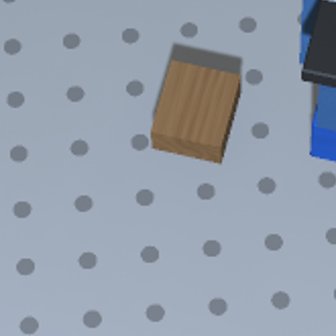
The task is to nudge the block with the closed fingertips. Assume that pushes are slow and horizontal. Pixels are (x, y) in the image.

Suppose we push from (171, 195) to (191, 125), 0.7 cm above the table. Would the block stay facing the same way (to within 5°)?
Yes.
